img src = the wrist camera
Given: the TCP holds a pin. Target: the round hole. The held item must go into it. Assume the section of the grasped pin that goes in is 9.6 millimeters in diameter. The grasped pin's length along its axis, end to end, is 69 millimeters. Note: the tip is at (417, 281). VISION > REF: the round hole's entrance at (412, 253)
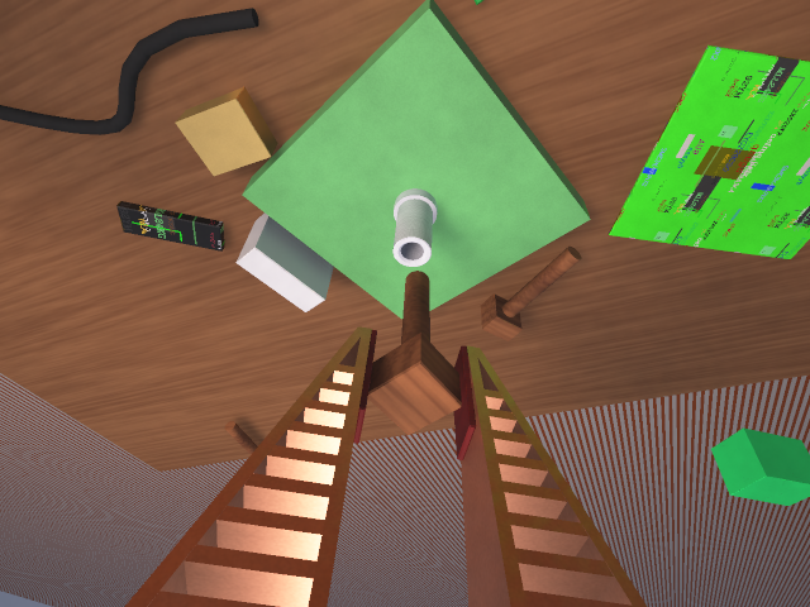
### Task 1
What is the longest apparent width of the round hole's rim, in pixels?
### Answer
23 px

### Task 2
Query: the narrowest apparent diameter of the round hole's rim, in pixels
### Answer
18 px

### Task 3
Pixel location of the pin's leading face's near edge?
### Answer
(418, 270)

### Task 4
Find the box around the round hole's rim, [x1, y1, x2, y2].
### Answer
[400, 243, 423, 261]

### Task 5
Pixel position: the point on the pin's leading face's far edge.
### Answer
(416, 291)

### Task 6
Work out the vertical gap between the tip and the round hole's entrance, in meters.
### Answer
0.022 m

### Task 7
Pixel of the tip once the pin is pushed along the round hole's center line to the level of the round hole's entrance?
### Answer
(419, 246)

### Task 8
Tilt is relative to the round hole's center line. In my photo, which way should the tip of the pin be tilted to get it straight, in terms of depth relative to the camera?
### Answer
Toward the camera

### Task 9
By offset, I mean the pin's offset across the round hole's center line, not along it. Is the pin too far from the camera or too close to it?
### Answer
Too close to the camera, by 4 mm.

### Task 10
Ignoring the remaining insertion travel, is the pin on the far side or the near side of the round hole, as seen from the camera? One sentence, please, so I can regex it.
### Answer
It is on the near side.

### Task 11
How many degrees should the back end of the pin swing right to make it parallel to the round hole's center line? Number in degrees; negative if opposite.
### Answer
-0.8

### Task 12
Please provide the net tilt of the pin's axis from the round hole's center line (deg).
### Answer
13.8°
